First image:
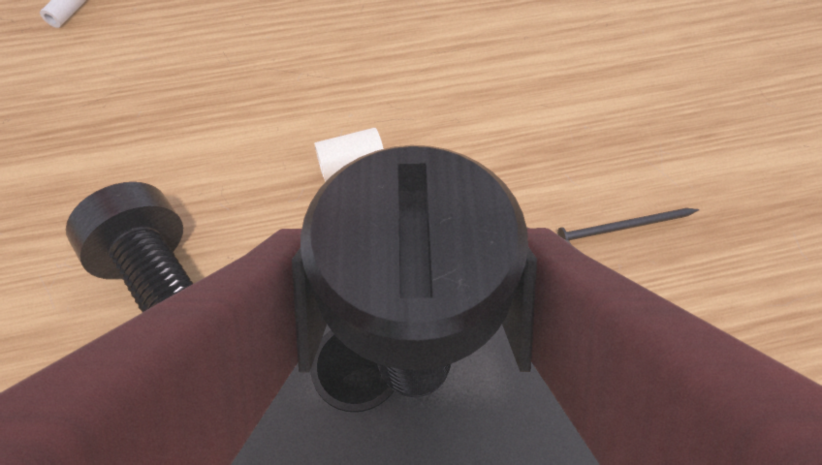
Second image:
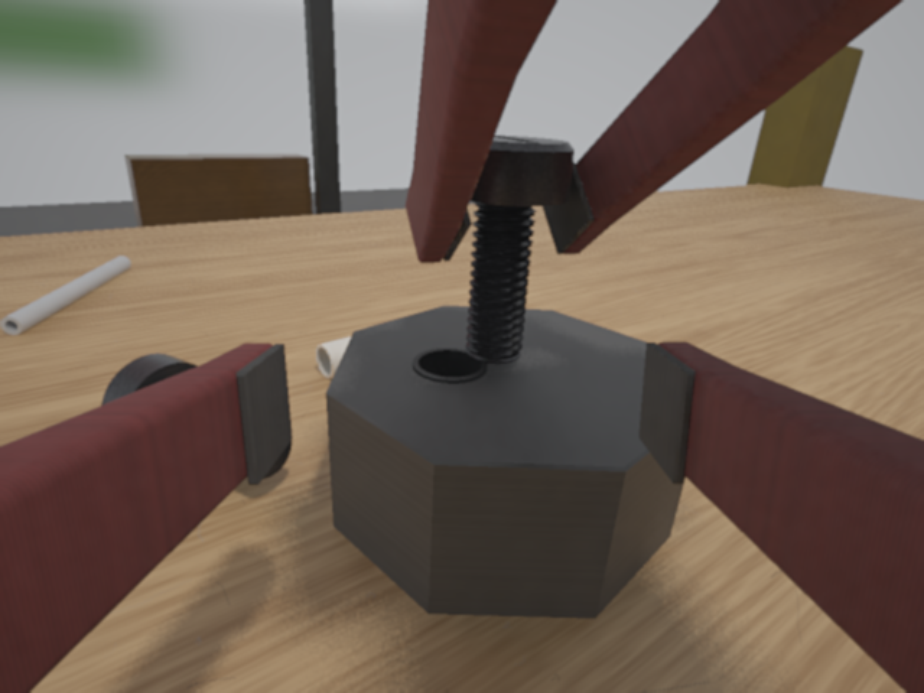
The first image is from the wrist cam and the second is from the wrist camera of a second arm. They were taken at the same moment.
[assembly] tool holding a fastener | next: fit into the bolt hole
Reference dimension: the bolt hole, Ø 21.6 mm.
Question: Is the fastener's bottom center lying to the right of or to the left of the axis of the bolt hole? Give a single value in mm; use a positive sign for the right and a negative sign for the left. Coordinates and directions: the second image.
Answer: 14.4
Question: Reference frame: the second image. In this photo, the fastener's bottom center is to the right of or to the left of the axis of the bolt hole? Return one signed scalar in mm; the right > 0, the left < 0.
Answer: 14.4
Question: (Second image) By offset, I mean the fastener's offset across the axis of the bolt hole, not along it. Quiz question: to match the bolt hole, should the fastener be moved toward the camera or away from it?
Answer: Toward it
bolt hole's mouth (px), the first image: [356, 364]
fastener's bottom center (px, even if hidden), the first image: [414, 362]
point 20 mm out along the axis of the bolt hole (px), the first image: [349, 337]
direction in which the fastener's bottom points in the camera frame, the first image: [0.01, 0.52, 0.85]
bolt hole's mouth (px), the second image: [450, 362]
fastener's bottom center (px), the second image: [493, 352]
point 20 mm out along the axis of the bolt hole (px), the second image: [452, 306]
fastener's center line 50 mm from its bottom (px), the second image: [505, 205]
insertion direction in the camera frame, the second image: [-0.05, 0.91, 0.40]
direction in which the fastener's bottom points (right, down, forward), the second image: [-0.05, 0.91, 0.40]
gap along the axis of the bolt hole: 1.7 mm
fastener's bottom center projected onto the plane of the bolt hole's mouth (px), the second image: [492, 357]
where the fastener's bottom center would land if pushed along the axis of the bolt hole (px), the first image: [414, 364]
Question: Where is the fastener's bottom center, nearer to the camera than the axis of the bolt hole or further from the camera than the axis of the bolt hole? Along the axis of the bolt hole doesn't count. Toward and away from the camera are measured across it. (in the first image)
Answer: nearer
